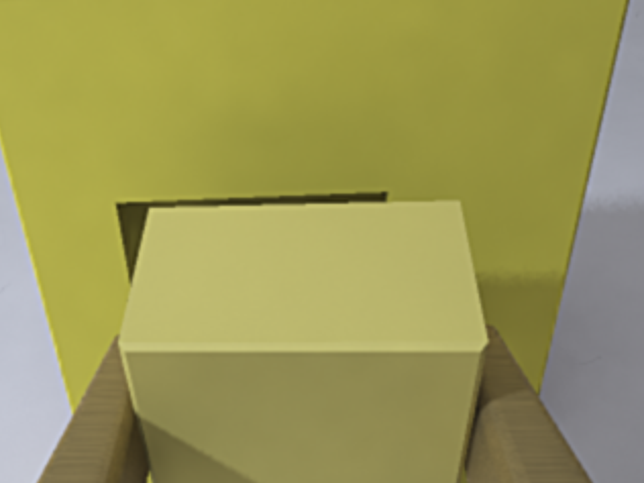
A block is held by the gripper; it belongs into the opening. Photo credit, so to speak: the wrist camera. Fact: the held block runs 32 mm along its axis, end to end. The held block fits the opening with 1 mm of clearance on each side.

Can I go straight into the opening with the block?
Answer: No. Swing the block's rear end 5 degrees closer to the camera, pivoting on its leading end. Move the block 9.0 mm left and 12.2 mm farther from the camera. Then push it straight in.
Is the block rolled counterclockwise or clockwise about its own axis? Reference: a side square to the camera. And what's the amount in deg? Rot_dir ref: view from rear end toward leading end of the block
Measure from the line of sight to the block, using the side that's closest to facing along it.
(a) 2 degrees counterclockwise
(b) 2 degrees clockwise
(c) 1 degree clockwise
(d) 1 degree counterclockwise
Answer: a
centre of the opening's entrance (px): (256, 305)
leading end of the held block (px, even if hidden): (303, 312)
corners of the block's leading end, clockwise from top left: (156, 209), (452, 202), (426, 399), (188, 398)
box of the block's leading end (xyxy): [156, 202, 452, 399]
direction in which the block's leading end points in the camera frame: [0.09, -0.71, 0.70]
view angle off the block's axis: 43 degrees
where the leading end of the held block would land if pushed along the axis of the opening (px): (301, 255)
